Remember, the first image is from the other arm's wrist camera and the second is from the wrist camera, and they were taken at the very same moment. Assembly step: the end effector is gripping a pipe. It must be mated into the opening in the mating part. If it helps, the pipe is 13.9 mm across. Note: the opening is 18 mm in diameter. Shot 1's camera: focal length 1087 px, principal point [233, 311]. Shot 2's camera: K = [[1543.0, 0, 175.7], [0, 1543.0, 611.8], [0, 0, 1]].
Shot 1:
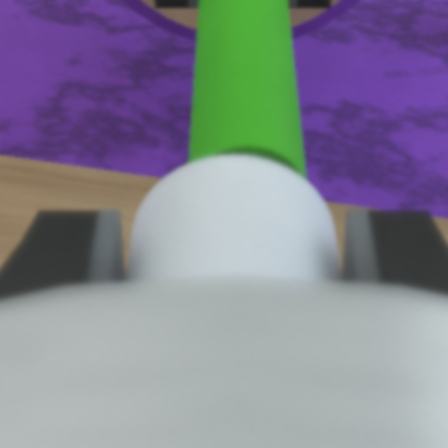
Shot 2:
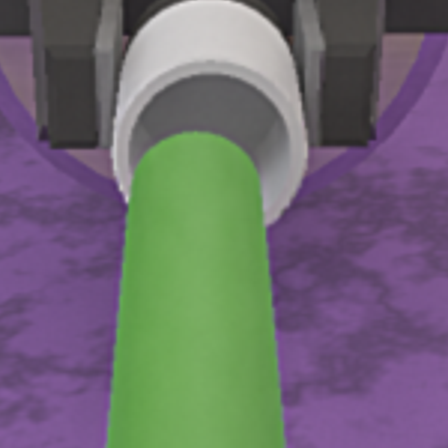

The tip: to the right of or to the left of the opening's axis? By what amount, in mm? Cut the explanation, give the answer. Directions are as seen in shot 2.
left, 2 mm
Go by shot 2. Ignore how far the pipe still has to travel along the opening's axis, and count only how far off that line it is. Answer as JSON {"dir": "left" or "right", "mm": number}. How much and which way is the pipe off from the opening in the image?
{"dir": "left", "mm": 2}
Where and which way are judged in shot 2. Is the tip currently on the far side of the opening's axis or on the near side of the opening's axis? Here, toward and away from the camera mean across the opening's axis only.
far side
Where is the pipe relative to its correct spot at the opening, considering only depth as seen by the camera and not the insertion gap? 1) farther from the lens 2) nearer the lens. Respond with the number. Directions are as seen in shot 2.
1
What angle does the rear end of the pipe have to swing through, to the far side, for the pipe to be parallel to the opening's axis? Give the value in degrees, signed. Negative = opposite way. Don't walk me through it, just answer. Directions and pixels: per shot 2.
0
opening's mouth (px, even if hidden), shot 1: [233, 242]
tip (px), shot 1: [247, 200]
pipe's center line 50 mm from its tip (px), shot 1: [243, 26]
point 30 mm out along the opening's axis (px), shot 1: [233, 113]
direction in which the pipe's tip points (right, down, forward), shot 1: [0.00, 0.61, -0.80]
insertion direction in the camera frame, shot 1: [0.00, 0.60, -0.80]
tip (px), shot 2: [195, 197]
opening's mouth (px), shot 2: [209, 155]
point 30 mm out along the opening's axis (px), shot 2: [212, 270]
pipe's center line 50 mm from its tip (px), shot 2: [195, 437]
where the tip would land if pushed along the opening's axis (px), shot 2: [195, 163]
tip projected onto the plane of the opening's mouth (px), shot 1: [248, 249]
